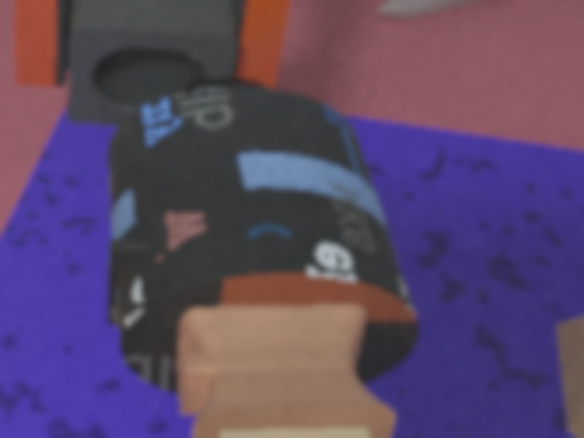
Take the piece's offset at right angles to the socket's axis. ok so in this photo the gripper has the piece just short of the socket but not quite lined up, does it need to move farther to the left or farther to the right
farther to the left
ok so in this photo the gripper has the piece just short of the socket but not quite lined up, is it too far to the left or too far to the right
too far to the right
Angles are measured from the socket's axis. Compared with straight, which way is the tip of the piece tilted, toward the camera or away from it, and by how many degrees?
Away from the camera, 6.7°
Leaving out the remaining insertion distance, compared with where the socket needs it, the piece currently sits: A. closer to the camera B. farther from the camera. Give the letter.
B
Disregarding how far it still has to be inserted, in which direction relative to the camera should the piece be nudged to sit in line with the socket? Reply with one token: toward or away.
toward
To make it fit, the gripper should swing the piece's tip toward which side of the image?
Right
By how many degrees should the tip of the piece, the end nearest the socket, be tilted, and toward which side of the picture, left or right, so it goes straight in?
4.8° to the right
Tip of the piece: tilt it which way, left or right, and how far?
4.8° to the right
